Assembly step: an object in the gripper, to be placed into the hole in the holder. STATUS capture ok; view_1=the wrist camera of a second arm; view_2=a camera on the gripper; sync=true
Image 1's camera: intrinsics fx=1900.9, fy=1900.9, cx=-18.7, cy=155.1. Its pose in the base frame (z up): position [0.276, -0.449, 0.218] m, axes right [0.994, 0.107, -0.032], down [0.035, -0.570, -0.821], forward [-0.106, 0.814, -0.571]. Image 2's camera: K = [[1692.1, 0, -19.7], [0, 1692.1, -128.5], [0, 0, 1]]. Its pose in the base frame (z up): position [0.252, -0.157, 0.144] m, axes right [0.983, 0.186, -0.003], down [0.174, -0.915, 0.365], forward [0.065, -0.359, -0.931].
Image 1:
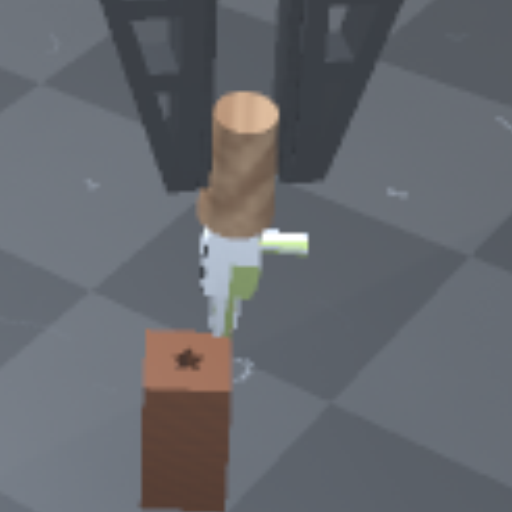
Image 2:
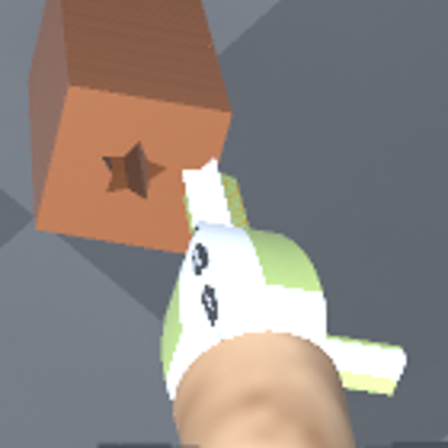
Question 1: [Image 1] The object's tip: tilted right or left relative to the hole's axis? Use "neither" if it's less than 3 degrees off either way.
neither

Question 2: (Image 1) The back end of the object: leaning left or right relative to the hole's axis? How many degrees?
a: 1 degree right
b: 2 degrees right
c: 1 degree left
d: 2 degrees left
b

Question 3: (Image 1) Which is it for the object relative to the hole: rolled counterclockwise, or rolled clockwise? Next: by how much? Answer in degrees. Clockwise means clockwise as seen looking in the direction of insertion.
2 degrees clockwise

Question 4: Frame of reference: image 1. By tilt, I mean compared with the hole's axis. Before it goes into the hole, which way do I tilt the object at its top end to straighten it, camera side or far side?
Far side

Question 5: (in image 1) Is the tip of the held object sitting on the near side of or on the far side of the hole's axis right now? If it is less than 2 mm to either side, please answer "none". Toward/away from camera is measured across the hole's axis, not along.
Far side

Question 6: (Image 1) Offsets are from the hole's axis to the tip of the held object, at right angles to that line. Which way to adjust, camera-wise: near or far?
Near.
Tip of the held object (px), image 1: (222, 330)
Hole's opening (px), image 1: (188, 360)
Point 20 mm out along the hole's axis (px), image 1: (192, 257)
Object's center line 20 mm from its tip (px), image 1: (233, 232)
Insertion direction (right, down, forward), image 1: [0.03, 0.82, 0.57]
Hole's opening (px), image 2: (132, 172)
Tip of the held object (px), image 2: (206, 180)
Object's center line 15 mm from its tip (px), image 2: (236, 309)
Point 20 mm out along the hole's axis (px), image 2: (155, 323)
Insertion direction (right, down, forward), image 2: [0.00, -0.36, 0.93]
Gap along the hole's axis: 4.0 mm
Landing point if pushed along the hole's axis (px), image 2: (200, 153)
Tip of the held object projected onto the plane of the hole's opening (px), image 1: (221, 350)

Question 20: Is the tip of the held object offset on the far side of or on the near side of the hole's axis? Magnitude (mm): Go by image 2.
0.6 mm to the near side

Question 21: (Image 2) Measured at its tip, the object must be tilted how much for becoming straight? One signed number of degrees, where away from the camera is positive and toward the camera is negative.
+5°

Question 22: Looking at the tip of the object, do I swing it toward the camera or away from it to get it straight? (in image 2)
Away

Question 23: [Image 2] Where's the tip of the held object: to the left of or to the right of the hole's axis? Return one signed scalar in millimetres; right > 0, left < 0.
5.7

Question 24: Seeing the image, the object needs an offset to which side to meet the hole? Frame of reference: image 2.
The left
